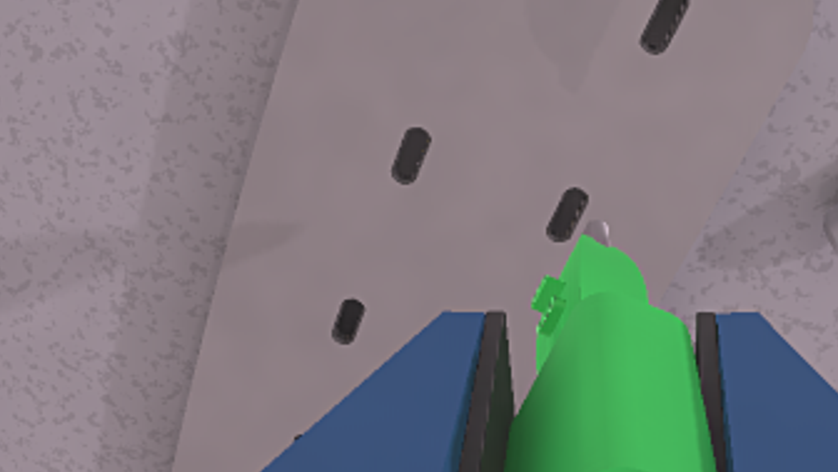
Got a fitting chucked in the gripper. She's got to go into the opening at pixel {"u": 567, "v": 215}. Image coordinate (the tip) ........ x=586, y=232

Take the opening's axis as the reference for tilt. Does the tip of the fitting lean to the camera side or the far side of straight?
It leans to the far side, by 10°.

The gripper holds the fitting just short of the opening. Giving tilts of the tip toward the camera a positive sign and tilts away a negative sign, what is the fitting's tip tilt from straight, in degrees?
-10°

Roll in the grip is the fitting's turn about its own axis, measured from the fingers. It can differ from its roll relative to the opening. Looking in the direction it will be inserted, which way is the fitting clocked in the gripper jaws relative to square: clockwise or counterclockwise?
Clockwise

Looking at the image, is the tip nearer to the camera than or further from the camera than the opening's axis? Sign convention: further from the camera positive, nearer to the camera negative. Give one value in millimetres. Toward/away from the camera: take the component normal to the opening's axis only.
-9.5

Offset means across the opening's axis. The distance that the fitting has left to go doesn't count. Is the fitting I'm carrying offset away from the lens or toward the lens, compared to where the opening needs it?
It's offset toward the lens.

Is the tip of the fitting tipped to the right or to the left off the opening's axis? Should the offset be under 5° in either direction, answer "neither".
neither

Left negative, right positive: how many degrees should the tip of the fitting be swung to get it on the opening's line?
3°

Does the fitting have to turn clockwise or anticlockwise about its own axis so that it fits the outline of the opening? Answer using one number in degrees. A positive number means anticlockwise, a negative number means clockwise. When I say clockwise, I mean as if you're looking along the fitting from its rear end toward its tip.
+3

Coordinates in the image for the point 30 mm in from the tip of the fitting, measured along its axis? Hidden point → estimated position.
x=595, y=408

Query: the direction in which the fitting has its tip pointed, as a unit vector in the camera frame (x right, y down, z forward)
[-0.07, -0.37, 0.93]

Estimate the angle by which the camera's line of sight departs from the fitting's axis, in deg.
25°

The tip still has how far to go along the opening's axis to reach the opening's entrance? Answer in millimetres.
16.6 mm

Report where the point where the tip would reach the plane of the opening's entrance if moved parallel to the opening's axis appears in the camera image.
x=593, y=144
